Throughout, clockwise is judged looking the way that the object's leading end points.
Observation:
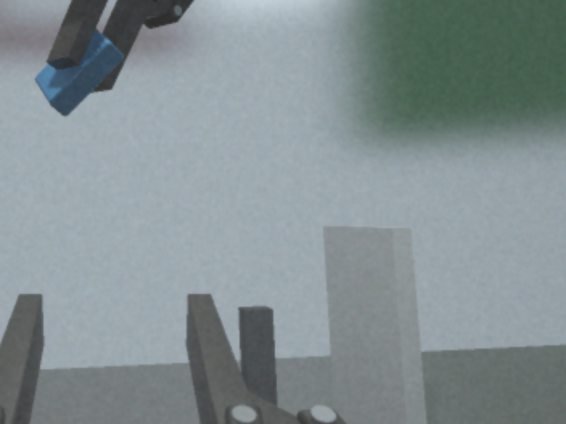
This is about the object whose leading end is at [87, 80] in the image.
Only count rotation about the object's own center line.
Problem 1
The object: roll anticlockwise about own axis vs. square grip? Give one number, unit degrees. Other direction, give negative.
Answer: 6
